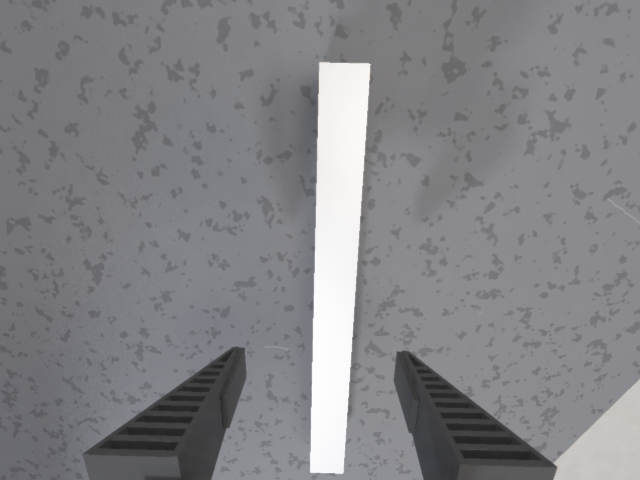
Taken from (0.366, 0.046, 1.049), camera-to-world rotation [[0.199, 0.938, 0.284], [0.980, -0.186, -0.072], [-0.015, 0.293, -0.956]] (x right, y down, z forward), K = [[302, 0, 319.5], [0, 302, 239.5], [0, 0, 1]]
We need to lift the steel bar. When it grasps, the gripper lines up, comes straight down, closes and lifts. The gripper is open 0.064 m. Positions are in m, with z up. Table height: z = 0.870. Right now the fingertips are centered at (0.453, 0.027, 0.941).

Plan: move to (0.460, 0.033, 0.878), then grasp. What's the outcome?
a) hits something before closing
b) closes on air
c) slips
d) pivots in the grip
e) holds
e

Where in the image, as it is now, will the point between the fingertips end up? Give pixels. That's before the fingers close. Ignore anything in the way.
(332, 304)

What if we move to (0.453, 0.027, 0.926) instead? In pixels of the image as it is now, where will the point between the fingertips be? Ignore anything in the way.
(320, 342)

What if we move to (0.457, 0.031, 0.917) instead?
(331, 337)

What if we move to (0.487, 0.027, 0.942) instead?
(335, 427)

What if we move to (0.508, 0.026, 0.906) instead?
(338, 401)

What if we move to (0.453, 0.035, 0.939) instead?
(339, 358)

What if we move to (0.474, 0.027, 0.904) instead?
(328, 351)

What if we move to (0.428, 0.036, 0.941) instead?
(330, 311)

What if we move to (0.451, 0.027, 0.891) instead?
(320, 303)
